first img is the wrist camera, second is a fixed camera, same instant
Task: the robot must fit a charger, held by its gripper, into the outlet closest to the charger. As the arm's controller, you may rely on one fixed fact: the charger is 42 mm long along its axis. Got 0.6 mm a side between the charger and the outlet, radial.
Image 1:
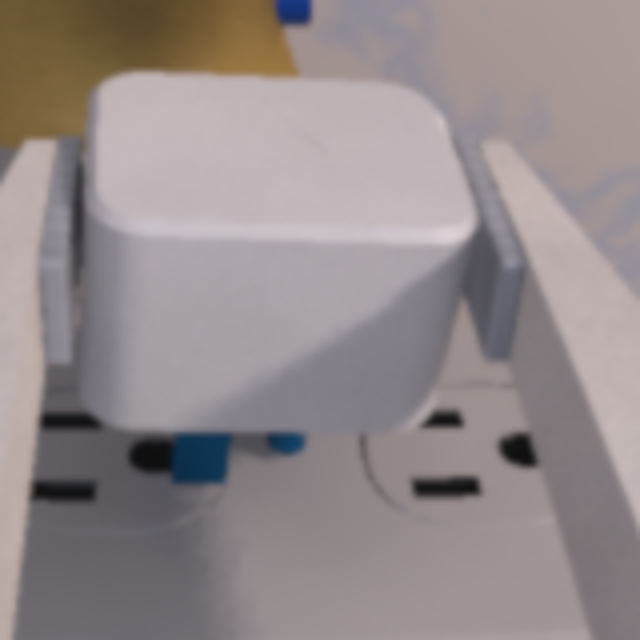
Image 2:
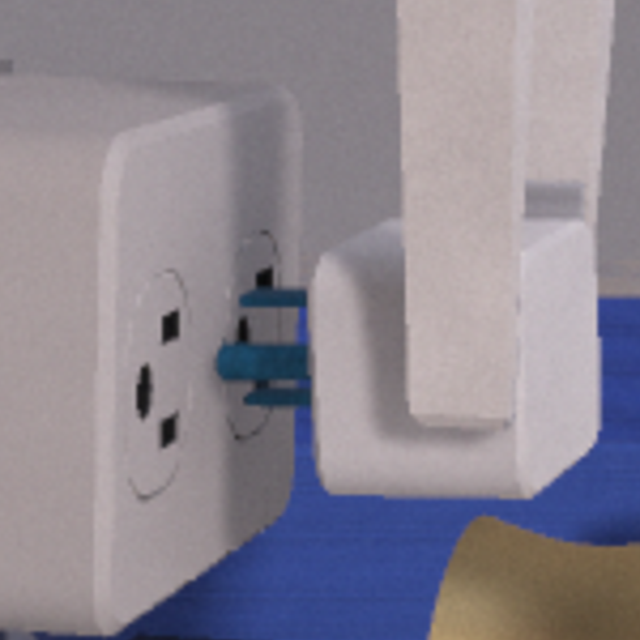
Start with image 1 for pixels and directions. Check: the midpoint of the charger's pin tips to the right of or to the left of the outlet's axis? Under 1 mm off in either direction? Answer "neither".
right

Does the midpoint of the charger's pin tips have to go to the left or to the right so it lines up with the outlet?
left

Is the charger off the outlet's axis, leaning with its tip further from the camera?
yes

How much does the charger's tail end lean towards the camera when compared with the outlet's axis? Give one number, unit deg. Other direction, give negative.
3

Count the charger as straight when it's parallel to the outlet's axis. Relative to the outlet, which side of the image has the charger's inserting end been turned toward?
Left

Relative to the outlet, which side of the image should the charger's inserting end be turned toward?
Right
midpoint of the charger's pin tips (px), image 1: (237, 443)
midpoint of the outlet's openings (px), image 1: (106, 455)
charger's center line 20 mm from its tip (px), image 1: (255, 316)
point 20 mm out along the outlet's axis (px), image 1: (101, 322)
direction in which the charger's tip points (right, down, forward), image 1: [-0.07, 0.83, 0.56]
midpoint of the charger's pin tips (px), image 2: (235, 353)
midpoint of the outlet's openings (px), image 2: (253, 335)
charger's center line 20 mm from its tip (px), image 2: (387, 354)
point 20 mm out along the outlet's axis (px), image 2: (404, 344)
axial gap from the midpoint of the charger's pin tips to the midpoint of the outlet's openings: 1.7 mm
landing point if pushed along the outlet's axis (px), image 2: (222, 353)
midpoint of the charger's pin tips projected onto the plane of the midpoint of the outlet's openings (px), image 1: (236, 454)

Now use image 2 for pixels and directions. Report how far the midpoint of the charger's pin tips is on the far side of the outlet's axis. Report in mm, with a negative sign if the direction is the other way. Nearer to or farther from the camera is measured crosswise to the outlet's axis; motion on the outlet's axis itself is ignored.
-15.6
